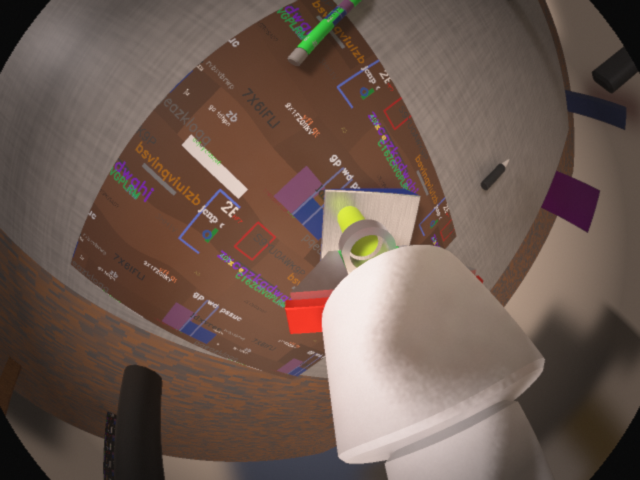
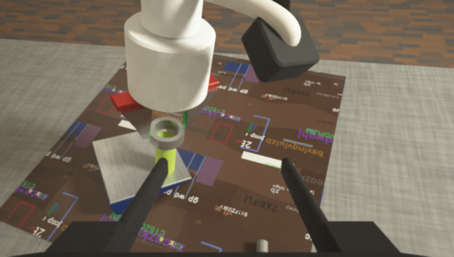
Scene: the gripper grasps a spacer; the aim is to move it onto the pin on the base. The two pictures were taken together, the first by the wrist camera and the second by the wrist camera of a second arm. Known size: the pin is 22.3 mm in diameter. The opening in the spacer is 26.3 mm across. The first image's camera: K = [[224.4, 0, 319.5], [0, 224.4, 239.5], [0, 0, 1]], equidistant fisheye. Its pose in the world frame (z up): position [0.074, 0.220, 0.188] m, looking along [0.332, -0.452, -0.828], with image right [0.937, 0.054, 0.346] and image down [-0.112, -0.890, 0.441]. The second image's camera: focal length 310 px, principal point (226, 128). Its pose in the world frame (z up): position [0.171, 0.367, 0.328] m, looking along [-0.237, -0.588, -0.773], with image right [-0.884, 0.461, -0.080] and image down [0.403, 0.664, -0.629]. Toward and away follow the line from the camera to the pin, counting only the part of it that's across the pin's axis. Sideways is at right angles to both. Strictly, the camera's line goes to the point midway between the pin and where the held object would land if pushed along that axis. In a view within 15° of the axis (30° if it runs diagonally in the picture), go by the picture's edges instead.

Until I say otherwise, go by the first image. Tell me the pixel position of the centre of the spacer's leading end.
(364, 243)

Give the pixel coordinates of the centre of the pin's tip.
(363, 243)

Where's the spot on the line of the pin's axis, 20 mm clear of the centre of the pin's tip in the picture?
(371, 258)

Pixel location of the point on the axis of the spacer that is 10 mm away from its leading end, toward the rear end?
(368, 251)

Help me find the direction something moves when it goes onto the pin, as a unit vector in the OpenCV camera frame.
[-0.09, -0.45, 0.89]

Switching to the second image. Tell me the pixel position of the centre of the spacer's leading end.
(166, 137)

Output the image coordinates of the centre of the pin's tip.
(165, 138)

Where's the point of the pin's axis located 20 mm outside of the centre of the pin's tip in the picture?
(166, 125)

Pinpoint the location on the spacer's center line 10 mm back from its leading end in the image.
(166, 130)

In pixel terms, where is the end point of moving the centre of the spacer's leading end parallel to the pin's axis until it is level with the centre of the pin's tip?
(166, 139)

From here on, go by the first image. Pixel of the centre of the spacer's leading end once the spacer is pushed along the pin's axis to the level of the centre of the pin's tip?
(363, 241)
